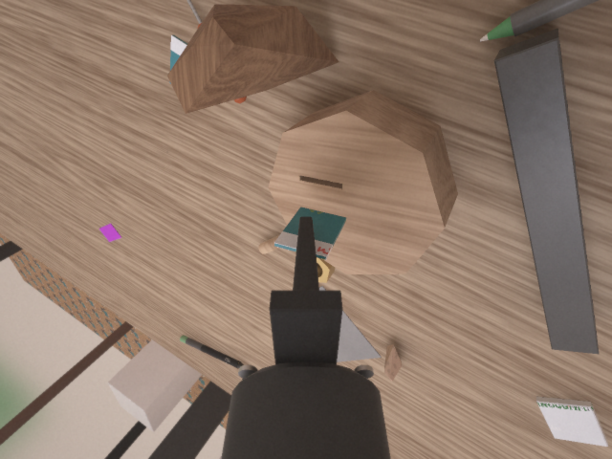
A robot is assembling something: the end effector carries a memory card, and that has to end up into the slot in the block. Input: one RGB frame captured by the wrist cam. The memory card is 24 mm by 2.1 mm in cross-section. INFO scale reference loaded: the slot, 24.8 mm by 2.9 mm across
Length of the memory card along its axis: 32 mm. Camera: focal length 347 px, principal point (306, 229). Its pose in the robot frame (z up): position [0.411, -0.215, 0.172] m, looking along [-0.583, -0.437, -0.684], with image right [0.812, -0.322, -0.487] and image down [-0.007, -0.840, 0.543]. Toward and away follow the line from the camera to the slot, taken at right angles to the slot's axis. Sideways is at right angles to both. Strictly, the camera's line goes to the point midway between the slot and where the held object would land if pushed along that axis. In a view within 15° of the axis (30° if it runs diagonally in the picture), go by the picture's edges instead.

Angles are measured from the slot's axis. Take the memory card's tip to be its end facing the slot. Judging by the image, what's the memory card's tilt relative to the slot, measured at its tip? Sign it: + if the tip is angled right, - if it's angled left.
-5°

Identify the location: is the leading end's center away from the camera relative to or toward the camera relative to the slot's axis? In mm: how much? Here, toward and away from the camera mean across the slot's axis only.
away, 3 mm

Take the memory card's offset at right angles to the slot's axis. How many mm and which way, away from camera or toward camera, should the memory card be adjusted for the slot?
3 mm toward the camera.

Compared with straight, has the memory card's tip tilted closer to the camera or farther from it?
Farther from the camera.

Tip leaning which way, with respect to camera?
Away from the camera.

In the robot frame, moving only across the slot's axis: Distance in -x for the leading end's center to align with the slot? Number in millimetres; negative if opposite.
4

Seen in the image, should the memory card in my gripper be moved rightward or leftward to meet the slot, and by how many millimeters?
Leftward, 12 mm

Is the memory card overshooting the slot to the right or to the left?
right

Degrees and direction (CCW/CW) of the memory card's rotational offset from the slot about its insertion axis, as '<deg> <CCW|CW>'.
5 CW

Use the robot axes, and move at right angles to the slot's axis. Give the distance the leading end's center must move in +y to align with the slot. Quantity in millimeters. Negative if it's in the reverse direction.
12

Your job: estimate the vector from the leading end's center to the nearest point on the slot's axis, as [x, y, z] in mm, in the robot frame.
[-4.2, 11.8, 0.0]

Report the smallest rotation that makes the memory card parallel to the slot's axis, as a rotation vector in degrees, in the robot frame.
[-1, -9, 0]
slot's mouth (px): (320, 182)
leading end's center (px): (323, 213)
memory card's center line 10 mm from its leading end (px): (316, 224)
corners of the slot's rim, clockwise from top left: (299, 175), (341, 184), (342, 189), (299, 180)
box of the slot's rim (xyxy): [299, 175, 342, 189]
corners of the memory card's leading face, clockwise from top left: (300, 206), (346, 217), (346, 220), (300, 210)
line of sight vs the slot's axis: 40 deg
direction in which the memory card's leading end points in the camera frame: [0.35, -0.54, 0.76]
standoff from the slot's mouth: 12 mm
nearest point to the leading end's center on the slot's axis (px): (308, 193)
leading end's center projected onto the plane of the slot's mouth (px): (333, 201)
